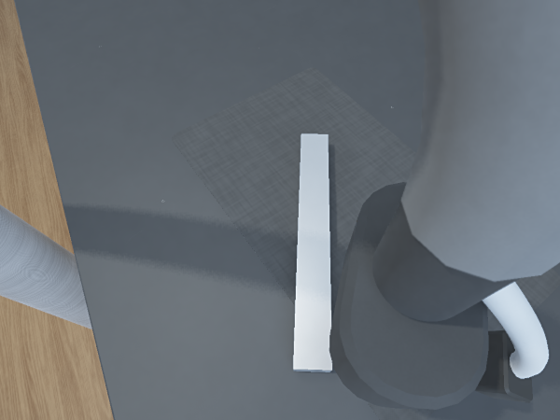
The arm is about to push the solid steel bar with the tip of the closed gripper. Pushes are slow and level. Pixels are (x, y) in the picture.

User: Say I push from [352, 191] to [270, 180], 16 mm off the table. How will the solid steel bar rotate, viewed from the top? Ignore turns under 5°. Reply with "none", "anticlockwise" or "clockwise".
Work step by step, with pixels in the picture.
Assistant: In the picture, it goes mostly left.
The center of mass is at [313, 234].
The push's line passes above the center of mass.
Pushing left, above the center of mass, turns it counterclockwise.
Answer: anticlockwise
